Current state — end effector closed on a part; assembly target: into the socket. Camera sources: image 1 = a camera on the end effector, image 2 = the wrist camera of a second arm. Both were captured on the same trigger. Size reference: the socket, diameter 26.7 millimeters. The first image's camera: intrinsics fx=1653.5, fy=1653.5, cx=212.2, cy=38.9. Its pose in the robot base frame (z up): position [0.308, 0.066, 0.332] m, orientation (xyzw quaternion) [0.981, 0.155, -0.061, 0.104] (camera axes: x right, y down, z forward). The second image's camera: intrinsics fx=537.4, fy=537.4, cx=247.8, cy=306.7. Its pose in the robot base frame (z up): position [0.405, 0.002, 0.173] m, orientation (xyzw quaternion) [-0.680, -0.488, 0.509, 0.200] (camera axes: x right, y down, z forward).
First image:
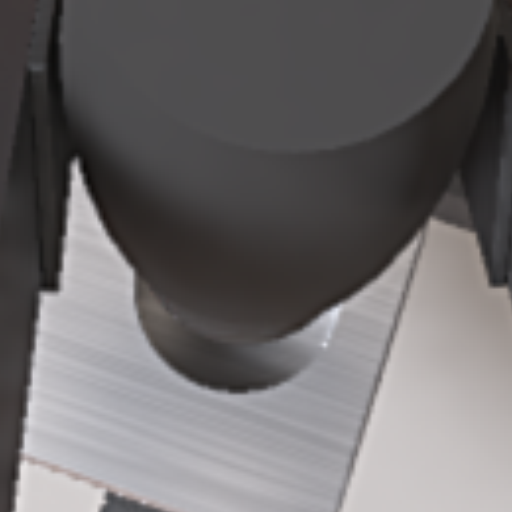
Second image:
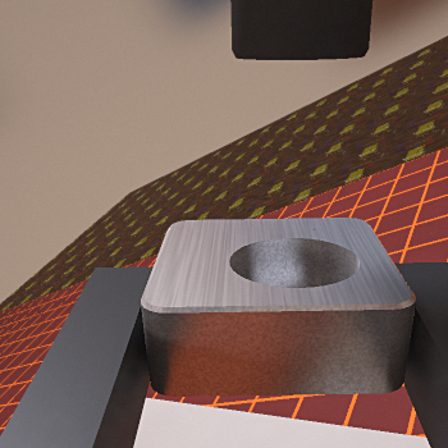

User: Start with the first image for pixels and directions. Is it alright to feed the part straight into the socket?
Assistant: Yes. It's lined up and straight, so guide it straight in.
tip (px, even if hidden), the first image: (245, 234)
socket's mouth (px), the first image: (237, 287)
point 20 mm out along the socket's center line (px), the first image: (241, 262)
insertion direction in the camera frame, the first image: [-0.01, 0.29, 0.96]
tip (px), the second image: (299, 56)
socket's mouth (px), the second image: (294, 260)
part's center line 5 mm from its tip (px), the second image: (300, 24)
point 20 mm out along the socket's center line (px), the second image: (296, 162)
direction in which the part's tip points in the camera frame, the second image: [0.01, 0.89, 0.46]
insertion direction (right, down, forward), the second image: [0.01, 0.89, 0.46]
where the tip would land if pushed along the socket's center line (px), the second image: (294, 260)
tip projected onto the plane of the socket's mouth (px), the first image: (237, 287)
